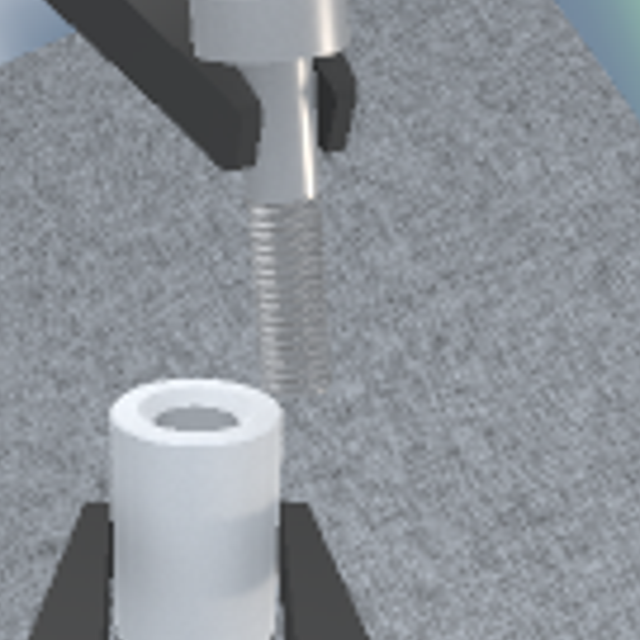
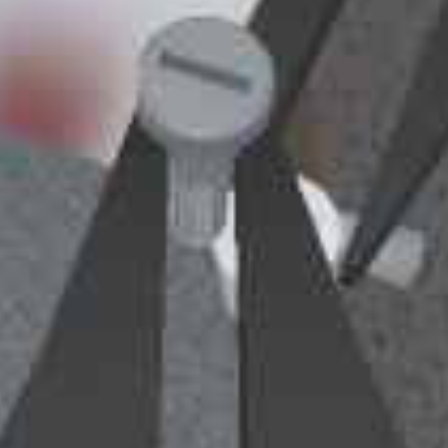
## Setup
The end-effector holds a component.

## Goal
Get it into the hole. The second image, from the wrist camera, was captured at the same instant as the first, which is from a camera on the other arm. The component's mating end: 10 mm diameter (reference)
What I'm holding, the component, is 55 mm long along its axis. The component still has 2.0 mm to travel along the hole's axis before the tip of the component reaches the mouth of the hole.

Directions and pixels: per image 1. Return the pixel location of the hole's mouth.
x=196, y=408
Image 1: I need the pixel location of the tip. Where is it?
x=295, y=384
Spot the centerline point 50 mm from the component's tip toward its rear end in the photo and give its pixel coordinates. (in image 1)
x=269, y=13
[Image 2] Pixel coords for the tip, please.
x=197, y=221
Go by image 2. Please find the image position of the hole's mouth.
x=276, y=231
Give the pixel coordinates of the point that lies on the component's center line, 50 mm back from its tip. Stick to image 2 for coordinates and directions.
x=204, y=88
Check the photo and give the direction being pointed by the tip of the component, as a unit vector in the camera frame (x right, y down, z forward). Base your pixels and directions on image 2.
[0.00, 0.44, 0.90]
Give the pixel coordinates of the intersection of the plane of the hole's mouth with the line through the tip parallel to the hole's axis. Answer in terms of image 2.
x=198, y=225
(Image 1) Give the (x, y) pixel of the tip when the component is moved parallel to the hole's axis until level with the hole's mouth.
x=294, y=398
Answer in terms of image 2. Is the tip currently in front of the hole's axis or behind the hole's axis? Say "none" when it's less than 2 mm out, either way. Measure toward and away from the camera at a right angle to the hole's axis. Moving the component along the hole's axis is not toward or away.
Behind
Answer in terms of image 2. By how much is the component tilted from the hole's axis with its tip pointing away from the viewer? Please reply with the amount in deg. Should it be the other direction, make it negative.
0
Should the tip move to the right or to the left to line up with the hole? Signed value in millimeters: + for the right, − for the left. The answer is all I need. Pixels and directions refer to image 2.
13
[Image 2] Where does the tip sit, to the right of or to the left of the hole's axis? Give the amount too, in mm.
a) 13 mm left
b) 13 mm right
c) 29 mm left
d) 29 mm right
a
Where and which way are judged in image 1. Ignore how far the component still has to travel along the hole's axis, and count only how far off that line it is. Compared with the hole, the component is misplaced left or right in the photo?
Right
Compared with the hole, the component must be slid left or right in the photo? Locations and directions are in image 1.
Left
